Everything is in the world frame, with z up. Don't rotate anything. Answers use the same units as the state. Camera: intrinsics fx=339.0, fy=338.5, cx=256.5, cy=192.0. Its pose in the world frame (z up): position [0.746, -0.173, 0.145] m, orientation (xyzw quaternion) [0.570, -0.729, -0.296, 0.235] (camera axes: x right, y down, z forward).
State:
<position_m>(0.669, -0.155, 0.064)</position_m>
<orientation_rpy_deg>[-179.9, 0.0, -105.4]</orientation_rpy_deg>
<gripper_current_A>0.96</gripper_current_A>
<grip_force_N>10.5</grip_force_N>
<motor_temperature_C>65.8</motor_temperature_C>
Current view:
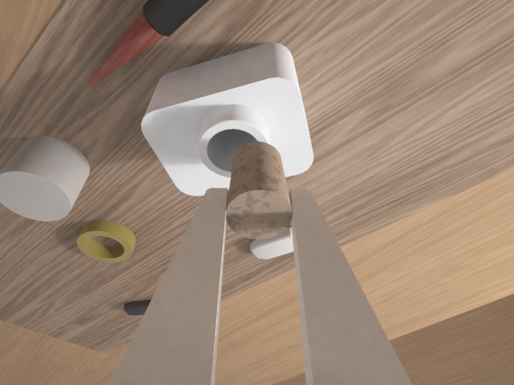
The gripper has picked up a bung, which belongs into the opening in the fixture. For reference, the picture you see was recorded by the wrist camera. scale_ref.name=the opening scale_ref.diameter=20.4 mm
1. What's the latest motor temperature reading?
65.8 C

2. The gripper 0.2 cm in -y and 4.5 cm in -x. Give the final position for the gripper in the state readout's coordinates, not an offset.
(0.624, -0.157, 0.064)

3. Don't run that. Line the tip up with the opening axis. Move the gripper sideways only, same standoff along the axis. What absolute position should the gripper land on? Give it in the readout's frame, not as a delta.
(0.675, -0.147, 0.064)
